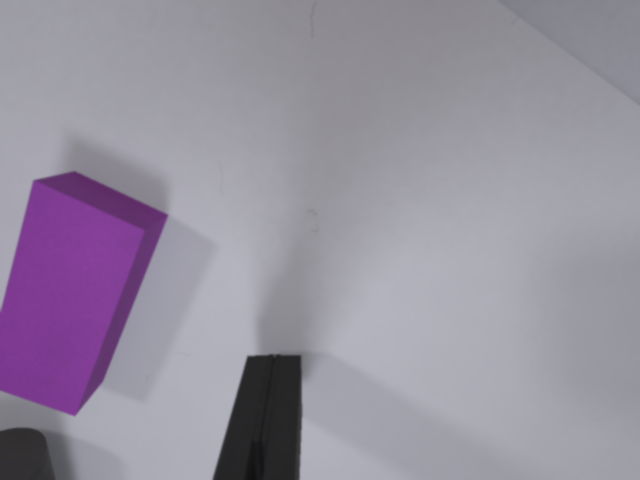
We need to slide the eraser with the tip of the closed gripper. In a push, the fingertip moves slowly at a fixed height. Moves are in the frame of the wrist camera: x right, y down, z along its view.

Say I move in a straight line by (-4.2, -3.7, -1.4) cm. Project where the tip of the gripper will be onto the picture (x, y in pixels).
(80, 241)

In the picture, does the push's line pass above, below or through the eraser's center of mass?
Above it

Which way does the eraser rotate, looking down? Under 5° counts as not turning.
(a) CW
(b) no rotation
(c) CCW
c
